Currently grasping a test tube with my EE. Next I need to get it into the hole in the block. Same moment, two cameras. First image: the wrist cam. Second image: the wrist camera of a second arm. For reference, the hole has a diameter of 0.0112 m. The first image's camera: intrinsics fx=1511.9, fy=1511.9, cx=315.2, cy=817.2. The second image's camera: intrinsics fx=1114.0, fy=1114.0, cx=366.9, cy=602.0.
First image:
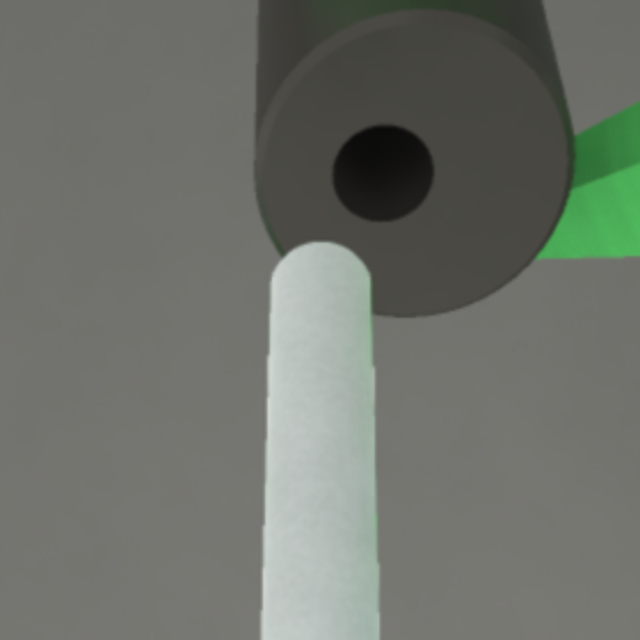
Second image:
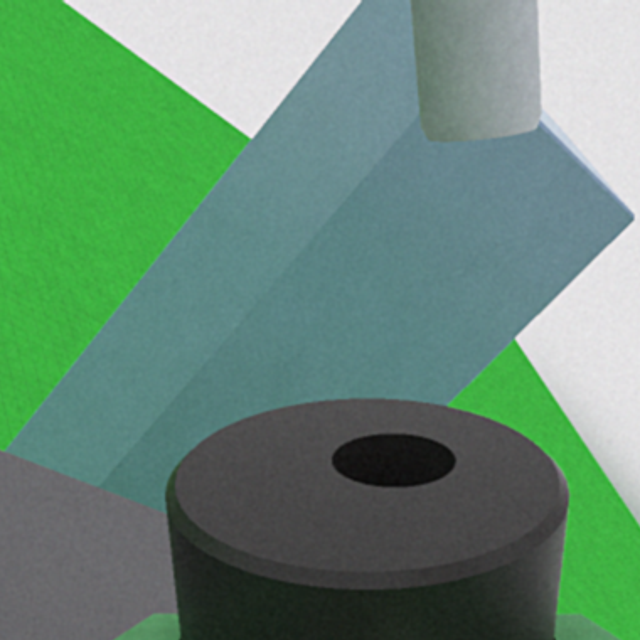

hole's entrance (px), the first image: (383, 174)
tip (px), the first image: (321, 279)
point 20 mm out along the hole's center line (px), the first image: (391, 275)
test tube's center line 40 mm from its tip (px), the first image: (320, 605)
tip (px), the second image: (481, 133)
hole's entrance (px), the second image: (393, 459)
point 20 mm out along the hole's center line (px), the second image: (396, 232)
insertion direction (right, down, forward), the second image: [0.00, 0.84, 0.54]
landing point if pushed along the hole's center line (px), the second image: (465, 438)
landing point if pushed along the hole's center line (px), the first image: (317, 142)
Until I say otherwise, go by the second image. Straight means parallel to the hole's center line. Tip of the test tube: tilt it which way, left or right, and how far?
7° to the left
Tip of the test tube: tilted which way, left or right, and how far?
7° to the right
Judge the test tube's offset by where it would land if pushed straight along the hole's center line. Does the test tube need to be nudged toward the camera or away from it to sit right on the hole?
Toward it
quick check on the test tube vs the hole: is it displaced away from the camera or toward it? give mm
away from the camera, 4.8 mm
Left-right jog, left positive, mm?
6.5 mm
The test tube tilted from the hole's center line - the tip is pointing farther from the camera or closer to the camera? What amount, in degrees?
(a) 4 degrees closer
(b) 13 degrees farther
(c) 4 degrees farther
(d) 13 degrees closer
a
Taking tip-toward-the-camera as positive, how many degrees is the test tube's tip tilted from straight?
4 degrees
